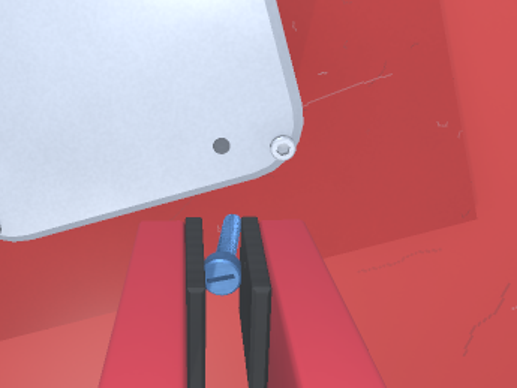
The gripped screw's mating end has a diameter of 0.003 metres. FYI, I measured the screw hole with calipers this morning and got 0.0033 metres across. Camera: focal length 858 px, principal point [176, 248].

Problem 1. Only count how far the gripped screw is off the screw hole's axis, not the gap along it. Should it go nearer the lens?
Yes
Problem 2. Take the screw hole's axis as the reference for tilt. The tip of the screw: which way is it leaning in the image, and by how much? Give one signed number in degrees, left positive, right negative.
-7°
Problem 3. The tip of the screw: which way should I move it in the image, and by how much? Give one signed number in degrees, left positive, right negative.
7°
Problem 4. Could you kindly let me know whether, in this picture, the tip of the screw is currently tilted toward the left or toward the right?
The tip is tilted toward the right.
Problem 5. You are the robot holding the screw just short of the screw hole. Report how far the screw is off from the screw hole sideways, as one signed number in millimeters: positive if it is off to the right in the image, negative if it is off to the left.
+1 mm
